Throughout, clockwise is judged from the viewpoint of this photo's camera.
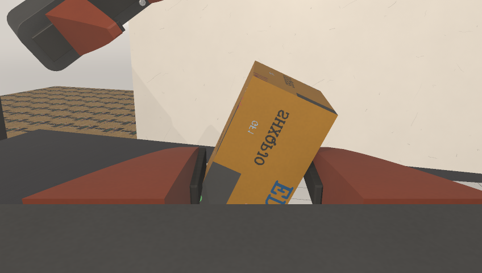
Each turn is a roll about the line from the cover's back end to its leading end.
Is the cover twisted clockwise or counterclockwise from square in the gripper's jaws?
Clockwise
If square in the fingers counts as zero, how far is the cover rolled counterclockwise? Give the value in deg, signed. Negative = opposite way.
-24.4
